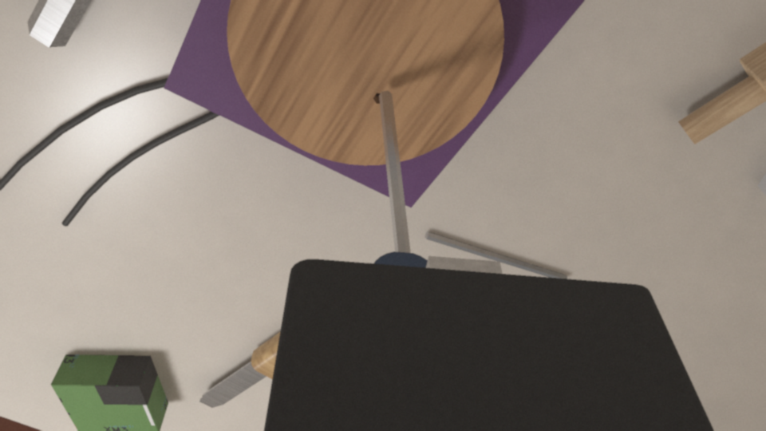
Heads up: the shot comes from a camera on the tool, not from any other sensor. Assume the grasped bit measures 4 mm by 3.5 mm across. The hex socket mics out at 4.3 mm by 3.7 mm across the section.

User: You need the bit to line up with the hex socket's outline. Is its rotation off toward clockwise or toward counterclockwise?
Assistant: It's off toward counterclockwise.
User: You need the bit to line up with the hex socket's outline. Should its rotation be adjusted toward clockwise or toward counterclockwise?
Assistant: It should be adjusted toward clockwise.
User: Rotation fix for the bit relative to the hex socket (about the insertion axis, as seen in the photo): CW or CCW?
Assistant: CW
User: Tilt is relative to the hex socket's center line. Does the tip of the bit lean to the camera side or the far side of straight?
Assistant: It leans to the camera side, by 17°.
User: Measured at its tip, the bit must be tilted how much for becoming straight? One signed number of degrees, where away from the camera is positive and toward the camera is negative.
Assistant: +17°
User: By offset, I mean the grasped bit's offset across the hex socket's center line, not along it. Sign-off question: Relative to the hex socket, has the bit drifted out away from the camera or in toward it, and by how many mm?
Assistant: In toward the camera, 3.2 mm
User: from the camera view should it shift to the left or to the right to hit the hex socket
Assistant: to the left
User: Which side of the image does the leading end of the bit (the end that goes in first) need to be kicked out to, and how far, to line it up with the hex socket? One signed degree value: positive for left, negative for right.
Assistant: -5°
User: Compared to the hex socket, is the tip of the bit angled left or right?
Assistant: Left.
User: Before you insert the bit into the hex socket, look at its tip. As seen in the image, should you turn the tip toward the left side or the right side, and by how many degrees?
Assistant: The right side, 5 degrees
